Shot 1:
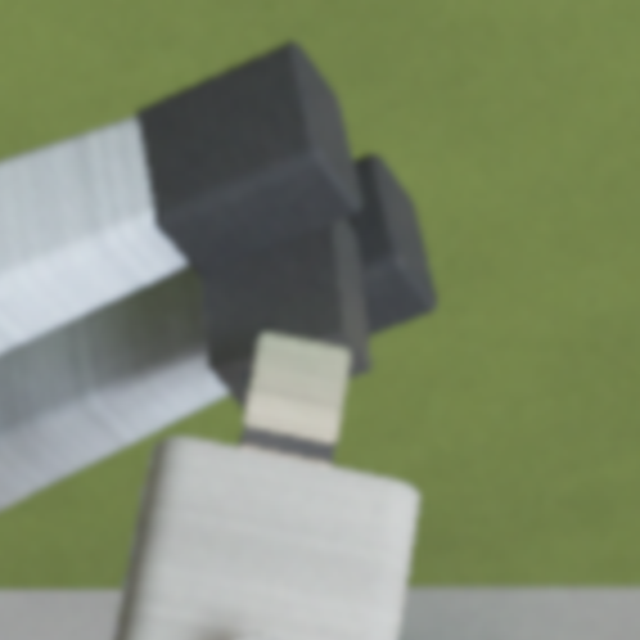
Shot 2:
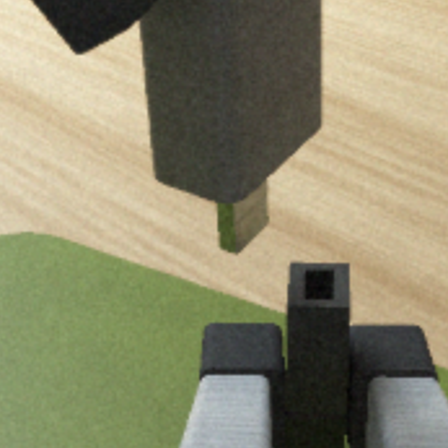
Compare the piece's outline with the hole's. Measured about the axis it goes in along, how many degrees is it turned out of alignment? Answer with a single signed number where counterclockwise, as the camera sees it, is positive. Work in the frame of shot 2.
-30 degrees

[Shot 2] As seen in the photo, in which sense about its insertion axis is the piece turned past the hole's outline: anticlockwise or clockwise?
clockwise

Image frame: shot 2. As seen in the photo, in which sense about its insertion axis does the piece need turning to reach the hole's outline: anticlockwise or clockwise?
anticlockwise

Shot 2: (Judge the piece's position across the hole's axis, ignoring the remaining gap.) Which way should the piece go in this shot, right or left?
It should go right.

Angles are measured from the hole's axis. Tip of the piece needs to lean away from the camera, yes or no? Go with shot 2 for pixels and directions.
No

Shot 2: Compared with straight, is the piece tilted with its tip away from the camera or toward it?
It's tilted with its tip away from the camera.

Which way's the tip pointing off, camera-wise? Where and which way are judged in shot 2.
Away from the camera.

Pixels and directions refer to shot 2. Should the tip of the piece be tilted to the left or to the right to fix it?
The tip should be tilted to the left.

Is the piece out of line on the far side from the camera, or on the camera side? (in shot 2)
On the far side from the camera, 4.3 mm.

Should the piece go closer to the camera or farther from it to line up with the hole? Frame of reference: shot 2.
Closer
